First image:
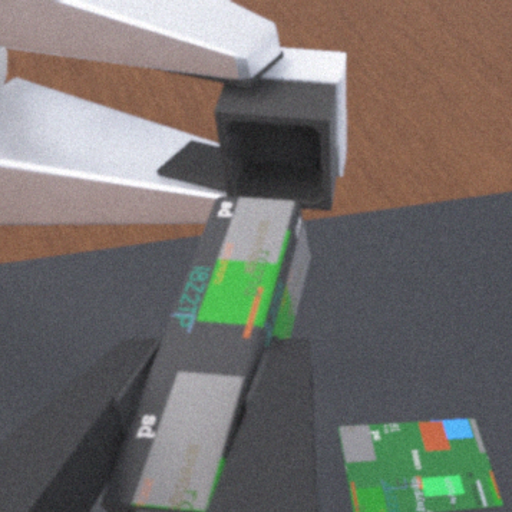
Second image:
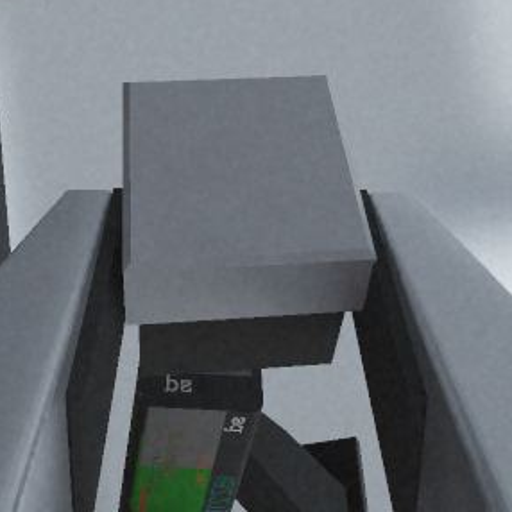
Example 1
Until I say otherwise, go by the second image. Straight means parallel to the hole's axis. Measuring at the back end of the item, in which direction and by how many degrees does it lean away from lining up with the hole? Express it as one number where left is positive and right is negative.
+5°

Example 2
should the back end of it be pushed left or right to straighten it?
right

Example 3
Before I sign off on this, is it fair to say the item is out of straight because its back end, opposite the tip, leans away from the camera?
No

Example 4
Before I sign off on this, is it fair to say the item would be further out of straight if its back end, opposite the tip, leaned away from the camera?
No

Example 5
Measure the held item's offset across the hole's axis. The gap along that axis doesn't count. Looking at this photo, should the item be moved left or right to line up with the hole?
It should be moved right.
